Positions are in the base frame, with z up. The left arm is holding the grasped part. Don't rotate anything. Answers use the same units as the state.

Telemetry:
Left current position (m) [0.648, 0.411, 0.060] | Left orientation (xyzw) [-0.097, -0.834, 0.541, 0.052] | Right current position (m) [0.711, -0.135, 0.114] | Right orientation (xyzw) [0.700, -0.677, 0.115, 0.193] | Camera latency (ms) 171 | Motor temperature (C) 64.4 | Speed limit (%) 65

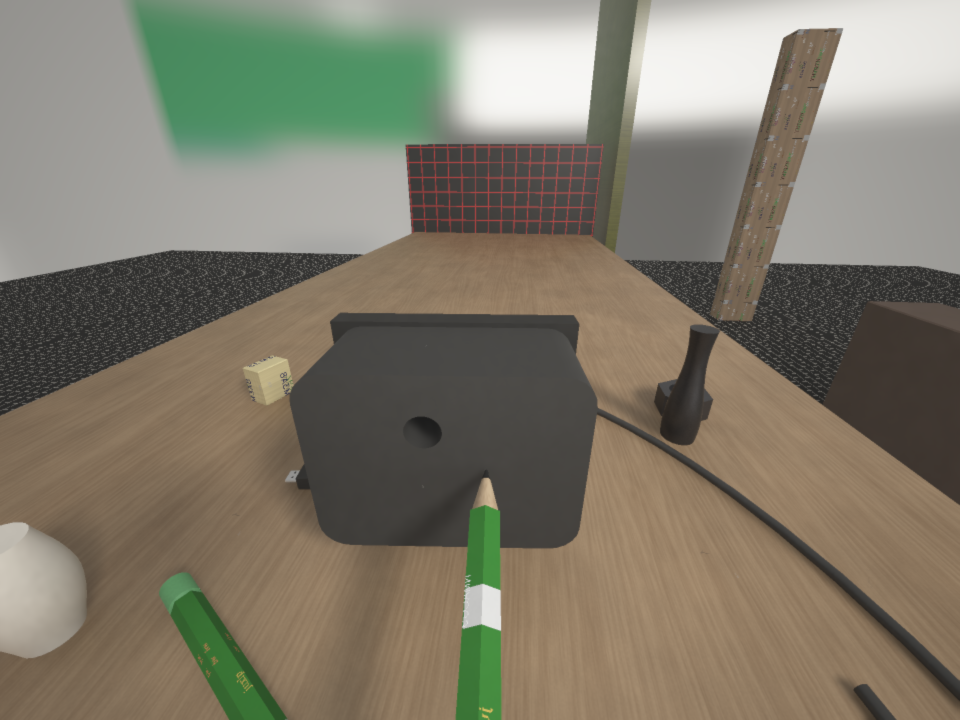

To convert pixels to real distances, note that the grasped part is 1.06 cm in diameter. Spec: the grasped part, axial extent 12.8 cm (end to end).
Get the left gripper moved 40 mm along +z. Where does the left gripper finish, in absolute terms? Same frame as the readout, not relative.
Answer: [0.648, 0.411, 0.100]
